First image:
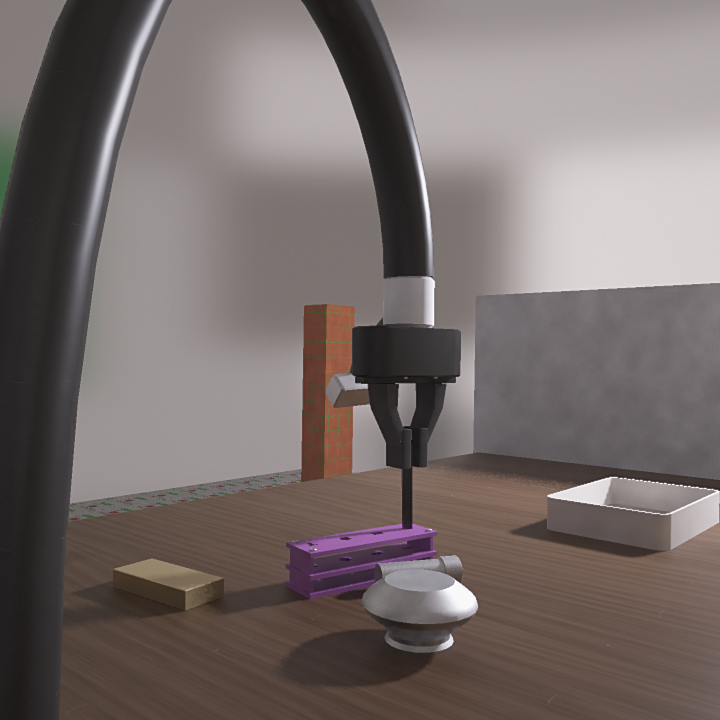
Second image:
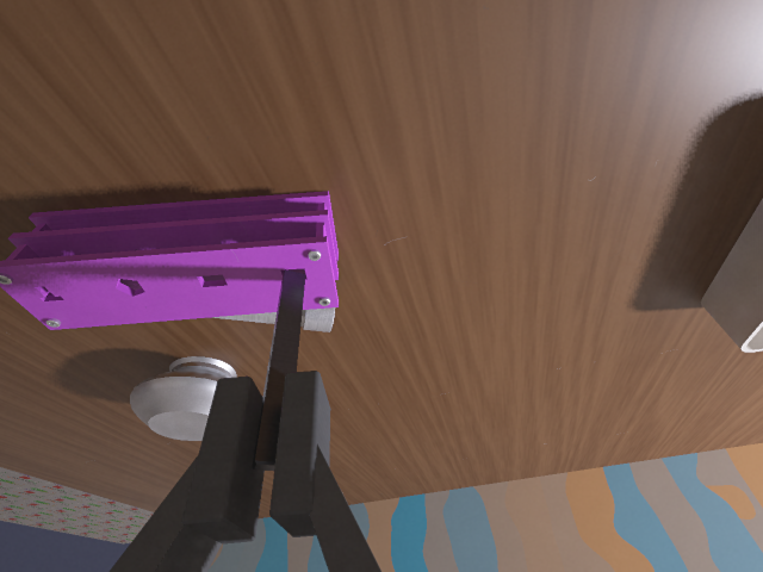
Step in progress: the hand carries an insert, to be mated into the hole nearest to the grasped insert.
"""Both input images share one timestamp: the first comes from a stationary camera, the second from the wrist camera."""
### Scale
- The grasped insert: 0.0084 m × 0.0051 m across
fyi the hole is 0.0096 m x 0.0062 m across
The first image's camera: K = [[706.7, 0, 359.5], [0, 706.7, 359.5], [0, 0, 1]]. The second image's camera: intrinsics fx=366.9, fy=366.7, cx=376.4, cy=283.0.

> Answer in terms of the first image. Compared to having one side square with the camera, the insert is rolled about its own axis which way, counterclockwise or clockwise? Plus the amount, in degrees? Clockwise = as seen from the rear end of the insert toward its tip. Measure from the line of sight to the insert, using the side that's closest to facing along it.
Unclear from this view: somewhere between 0.0° and 49.0° counterclockwise. I'd look again from closer, or from another side.

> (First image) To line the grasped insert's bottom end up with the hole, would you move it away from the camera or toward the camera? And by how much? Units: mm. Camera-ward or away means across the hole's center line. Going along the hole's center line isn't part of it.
0.0 mm

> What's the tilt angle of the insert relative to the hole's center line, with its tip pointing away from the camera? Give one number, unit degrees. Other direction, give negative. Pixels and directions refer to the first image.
-2.1

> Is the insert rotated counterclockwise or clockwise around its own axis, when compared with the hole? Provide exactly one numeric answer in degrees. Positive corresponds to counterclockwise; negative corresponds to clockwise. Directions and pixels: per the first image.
-25.5

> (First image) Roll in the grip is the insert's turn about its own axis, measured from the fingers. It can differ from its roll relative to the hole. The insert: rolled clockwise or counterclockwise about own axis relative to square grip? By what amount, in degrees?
clockwise, 25.4°
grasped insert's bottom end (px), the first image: [407, 528]
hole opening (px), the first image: [407, 528]
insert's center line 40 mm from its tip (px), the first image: [407, 482]
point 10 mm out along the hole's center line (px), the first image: [407, 517]
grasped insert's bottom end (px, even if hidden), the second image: [294, 275]
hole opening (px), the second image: [294, 274]
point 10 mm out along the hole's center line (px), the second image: [291, 293]
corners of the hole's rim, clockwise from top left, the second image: [280, 270], [304, 268], [307, 279], [284, 280]
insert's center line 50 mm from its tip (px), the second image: [279, 385]
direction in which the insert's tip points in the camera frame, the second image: [-0.07, -0.69, 0.72]
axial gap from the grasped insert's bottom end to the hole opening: 0.3 mm
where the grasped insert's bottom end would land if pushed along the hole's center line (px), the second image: [294, 274]
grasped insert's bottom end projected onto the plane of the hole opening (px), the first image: [407, 528]

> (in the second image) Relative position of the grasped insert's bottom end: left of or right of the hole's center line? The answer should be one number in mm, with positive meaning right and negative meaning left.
0.0
